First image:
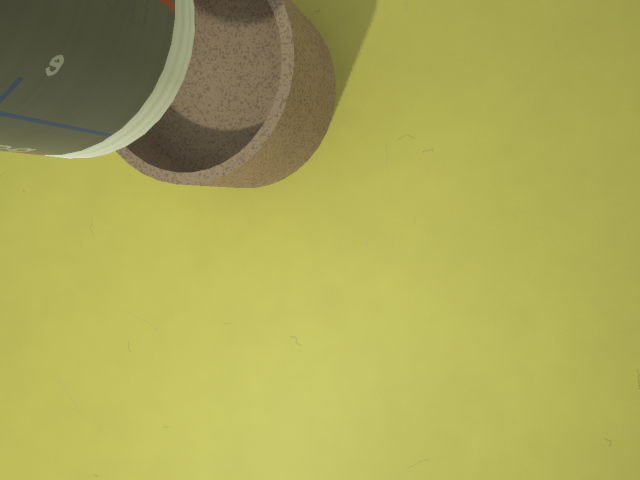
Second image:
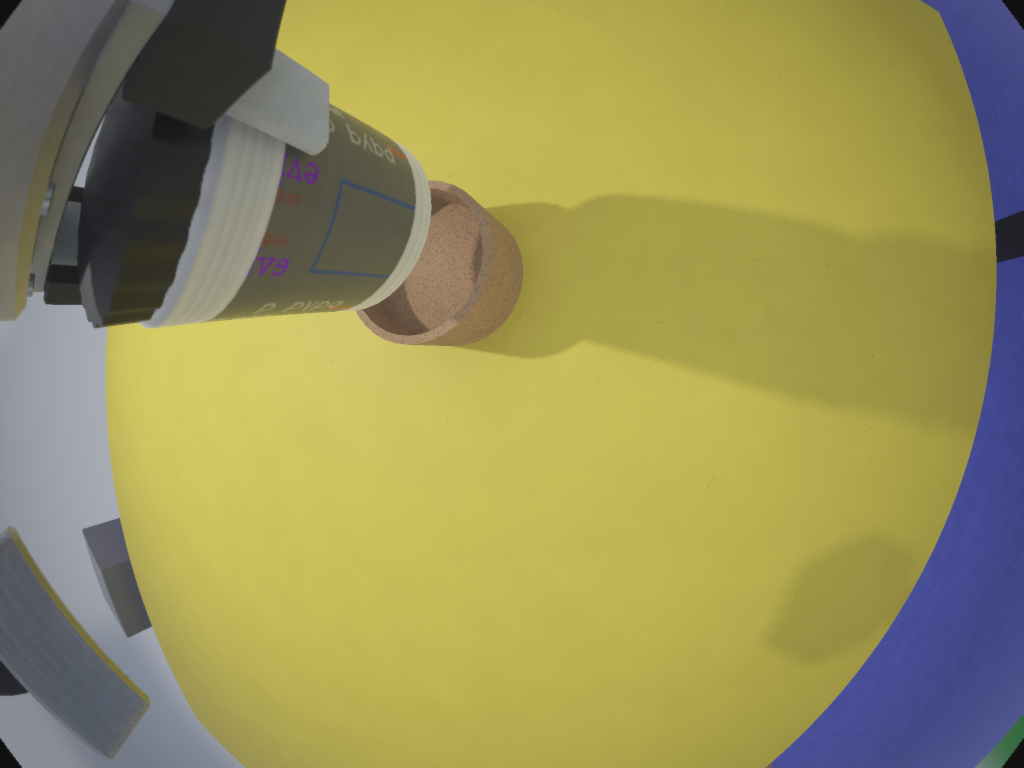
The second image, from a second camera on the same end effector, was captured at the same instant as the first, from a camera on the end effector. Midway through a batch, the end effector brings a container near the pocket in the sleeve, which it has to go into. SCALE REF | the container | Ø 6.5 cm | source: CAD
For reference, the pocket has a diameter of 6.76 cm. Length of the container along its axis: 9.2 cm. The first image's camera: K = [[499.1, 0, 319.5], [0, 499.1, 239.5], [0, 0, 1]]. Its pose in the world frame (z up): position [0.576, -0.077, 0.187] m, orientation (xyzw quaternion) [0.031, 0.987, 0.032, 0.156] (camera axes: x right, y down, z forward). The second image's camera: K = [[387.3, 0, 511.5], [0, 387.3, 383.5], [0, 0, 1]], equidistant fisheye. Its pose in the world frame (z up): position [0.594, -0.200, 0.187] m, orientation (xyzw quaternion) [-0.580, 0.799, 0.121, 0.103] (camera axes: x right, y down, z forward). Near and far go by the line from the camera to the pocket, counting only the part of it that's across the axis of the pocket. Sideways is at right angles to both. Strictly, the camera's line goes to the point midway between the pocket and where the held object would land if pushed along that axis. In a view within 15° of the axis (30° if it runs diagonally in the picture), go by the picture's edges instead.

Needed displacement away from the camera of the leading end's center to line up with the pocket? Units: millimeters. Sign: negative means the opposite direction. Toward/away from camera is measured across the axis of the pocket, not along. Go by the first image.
-6.3
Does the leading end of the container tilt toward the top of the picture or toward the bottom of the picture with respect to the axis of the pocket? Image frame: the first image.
Down
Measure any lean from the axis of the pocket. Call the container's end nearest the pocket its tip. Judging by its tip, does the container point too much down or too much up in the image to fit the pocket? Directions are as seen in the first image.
down
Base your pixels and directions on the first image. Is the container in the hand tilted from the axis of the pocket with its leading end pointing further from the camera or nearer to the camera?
Further
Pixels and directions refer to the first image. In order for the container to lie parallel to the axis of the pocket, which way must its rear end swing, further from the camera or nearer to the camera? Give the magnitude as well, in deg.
6° further
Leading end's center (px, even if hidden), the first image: (79, 29)
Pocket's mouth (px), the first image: (183, 65)
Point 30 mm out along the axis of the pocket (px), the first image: (118, 36)
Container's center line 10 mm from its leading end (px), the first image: (50, 15)
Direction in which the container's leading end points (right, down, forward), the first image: [0.19, -0.08, 0.98]
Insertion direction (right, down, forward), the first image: [0.31, -0.07, 0.95]
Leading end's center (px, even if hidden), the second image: (356, 222)
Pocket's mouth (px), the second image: (411, 259)
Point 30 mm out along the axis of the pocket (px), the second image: (369, 243)
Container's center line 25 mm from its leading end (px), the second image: (308, 211)
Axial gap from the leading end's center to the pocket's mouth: 36.5 mm
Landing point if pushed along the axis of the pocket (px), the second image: (409, 245)
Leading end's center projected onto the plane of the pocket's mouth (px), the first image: (165, 66)
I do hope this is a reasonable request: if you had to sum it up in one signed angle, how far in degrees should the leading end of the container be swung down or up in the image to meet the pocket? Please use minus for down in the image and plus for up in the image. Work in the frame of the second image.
-5°
